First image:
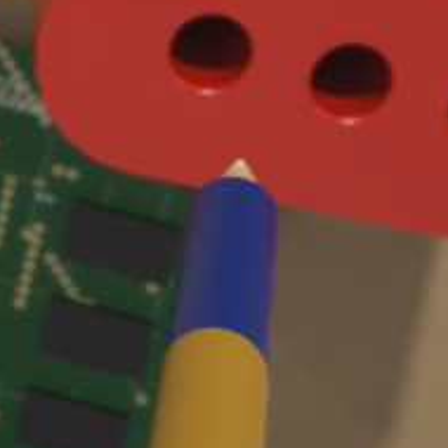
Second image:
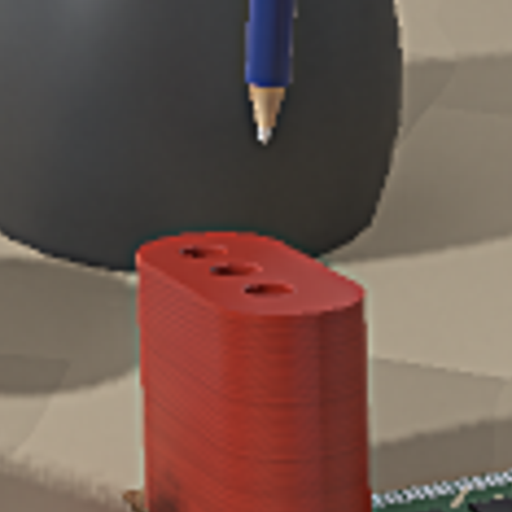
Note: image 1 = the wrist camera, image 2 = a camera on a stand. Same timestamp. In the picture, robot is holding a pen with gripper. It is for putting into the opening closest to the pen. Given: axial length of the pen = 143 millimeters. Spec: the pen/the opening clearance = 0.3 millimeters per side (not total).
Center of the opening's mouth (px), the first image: (210,54)
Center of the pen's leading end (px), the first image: (240,164)
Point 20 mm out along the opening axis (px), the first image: (234,141)
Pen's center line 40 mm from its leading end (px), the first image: (210,409)
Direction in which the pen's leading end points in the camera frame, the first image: [0.17, -0.29, 0.94]
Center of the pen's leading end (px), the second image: (264,142)
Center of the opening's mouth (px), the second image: (268,288)
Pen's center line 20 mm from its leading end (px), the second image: (270,25)
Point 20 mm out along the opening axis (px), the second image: (265,168)
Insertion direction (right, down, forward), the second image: [0.03, 0.99, 0.12]
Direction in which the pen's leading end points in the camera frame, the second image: [-0.04, 0.96, 0.26]
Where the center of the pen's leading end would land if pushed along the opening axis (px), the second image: (268,288)
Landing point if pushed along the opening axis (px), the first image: (210,54)
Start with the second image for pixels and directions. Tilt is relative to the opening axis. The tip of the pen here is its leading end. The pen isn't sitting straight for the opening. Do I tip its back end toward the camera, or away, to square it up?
Away
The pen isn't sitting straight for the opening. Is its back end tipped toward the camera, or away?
Toward
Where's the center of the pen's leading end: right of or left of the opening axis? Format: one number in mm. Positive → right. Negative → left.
0.0
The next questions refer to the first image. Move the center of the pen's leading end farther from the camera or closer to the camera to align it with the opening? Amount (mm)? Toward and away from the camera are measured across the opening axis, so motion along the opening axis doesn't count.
0.0 mm
